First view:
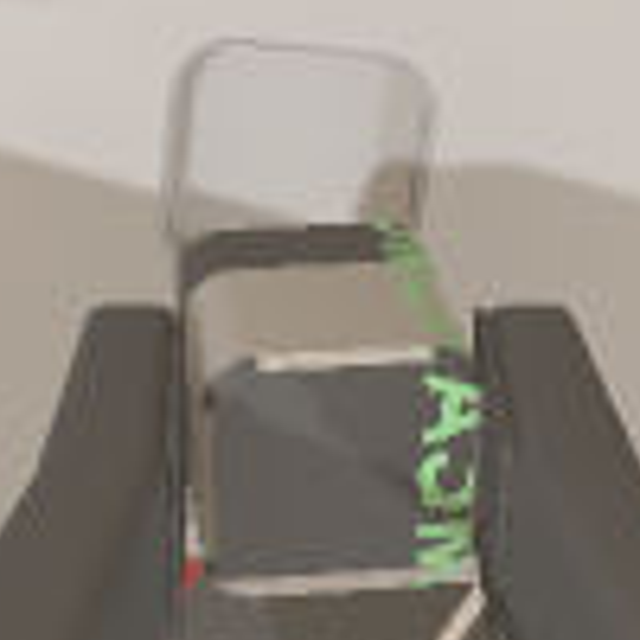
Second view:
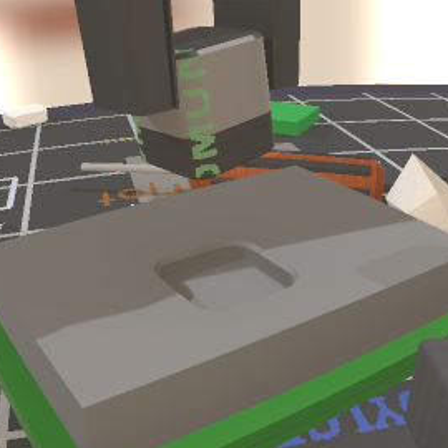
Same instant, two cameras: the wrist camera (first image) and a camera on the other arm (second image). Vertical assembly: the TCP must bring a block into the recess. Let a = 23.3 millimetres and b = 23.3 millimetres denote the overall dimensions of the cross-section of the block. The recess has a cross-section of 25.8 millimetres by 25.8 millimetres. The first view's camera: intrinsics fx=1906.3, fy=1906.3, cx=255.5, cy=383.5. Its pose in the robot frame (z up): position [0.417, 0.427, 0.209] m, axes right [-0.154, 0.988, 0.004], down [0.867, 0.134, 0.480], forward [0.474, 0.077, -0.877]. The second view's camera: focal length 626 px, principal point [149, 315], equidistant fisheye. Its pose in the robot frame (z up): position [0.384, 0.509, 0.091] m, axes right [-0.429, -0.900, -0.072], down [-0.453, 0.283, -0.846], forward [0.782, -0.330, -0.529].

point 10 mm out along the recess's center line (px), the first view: [297, 212]
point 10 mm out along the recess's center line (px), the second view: [224, 231]
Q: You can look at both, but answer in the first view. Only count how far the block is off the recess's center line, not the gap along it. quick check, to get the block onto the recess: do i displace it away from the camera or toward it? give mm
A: toward the camera, 5.3 mm
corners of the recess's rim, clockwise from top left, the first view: [184, 42], [436, 69], [398, 296], [161, 272]
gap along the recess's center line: 26.6 mm
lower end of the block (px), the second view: [207, 154]
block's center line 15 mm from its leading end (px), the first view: [323, 415]
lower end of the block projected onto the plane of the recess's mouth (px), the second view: [211, 263]
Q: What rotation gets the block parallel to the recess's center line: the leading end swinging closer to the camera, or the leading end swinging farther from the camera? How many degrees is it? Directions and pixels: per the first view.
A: 1 deg farther
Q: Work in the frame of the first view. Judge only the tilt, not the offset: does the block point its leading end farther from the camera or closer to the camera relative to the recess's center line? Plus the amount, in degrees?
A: 1 deg closer
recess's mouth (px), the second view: [225, 271]
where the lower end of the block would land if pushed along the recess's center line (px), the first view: [293, 220]
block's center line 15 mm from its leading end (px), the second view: [197, 88]
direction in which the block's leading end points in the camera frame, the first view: [-0.12, -0.49, 0.87]
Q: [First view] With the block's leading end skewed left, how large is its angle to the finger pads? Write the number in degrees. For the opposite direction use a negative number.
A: 7
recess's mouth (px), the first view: [295, 173]
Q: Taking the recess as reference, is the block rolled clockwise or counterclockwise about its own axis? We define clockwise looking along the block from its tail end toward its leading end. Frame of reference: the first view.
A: counterclockwise
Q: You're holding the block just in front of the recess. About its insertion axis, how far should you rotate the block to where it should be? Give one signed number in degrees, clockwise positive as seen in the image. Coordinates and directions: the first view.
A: +7°
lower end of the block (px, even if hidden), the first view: [299, 335]
